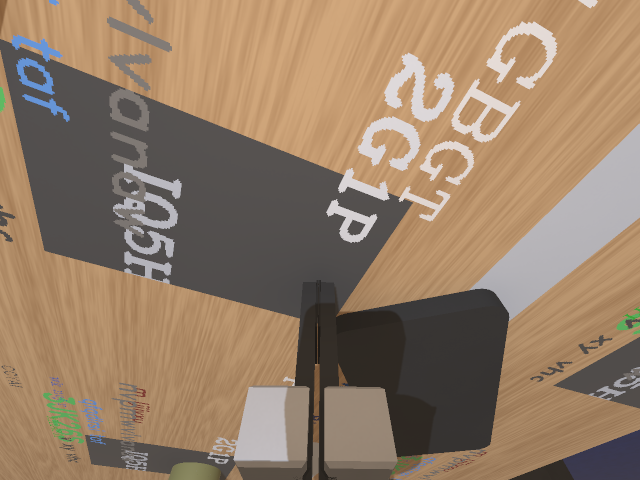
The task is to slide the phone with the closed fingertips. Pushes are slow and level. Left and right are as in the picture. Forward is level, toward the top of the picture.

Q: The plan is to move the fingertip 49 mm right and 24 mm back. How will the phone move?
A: It slides, and turns clockwise by about 15° (seen from above).

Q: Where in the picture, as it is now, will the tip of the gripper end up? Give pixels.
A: [424, 335]

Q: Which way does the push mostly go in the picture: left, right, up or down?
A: right
